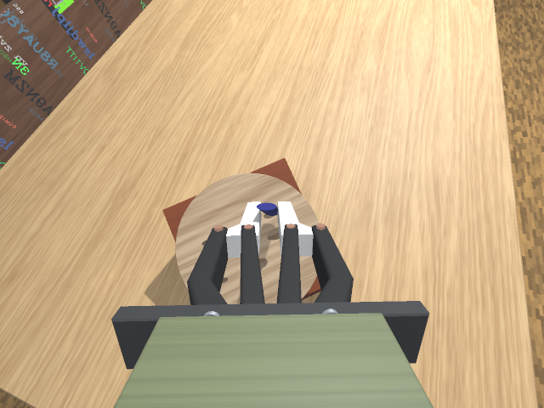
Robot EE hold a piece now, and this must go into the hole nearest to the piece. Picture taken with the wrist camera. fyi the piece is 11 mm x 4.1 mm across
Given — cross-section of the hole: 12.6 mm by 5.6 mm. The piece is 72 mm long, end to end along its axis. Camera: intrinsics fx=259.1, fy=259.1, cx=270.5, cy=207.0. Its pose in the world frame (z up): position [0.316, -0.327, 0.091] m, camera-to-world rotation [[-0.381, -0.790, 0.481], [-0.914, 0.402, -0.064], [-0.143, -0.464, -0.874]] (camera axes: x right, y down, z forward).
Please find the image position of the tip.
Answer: [272, 213]
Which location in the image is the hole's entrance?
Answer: [270, 214]
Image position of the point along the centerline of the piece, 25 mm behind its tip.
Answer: [271, 211]
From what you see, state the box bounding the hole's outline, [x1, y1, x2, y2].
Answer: [263, 209, 277, 218]
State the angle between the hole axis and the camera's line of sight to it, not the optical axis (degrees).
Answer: 5
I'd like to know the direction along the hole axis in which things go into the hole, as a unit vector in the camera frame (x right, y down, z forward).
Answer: [-0.02, 0.10, 0.99]
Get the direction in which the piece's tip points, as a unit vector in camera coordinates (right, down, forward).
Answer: [0.05, 0.07, 1.00]
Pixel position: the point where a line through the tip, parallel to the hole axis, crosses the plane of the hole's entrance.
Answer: [272, 213]
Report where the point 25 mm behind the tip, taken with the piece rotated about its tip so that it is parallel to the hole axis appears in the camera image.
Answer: [273, 210]
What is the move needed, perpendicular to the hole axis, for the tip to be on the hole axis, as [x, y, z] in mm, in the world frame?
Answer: [0.2, 1.5, 0.1]
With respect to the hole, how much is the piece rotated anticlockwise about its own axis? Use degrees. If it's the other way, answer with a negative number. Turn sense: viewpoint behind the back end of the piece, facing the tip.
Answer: -23
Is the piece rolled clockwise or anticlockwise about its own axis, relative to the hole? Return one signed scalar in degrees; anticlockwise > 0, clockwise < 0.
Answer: -23
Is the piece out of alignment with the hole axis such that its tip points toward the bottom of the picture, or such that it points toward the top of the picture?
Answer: Up
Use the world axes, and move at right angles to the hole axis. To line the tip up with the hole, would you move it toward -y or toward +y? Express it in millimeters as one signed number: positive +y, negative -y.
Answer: 2
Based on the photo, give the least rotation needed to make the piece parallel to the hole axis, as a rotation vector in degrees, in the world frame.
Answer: [4, 0, 2]
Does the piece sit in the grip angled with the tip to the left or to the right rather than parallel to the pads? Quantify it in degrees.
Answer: 3° right
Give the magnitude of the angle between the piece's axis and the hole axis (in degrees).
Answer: 5
